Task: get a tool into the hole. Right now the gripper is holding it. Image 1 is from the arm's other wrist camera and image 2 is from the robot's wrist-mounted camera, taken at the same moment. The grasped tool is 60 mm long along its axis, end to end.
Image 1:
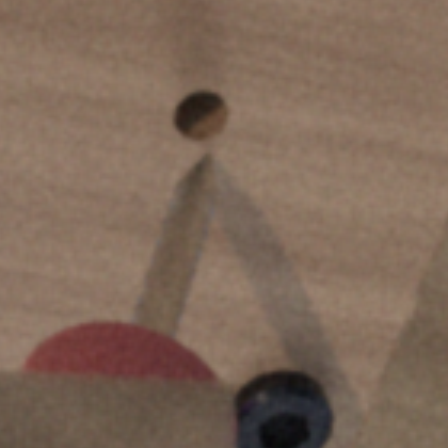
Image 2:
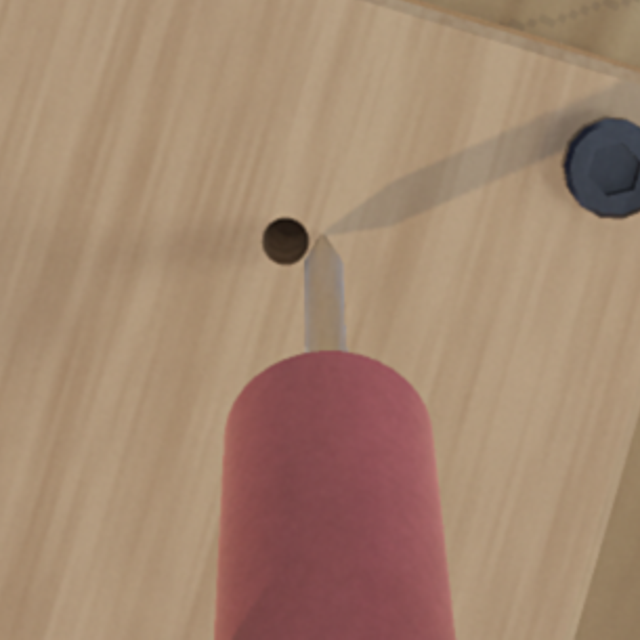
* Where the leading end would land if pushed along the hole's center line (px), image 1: (207, 152)
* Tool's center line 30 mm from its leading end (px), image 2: (332, 588)
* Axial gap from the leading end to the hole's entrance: 0 mm
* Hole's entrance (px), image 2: (285, 241)
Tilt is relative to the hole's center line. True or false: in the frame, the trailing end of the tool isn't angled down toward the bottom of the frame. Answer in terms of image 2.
False
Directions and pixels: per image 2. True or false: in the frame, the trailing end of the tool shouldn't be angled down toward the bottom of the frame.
True
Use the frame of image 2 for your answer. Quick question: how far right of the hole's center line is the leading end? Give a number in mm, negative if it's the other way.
+2
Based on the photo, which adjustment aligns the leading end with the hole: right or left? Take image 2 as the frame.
Left
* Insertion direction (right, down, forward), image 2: [0.02, 0.06, 1.00]
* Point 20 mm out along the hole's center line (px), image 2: (272, 300)
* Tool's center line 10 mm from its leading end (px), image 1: (168, 282)
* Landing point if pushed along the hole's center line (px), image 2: (322, 235)
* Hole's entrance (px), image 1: (201, 115)
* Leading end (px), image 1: (208, 155)
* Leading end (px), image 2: (322, 236)
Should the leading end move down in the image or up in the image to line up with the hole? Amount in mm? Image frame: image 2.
0 mm
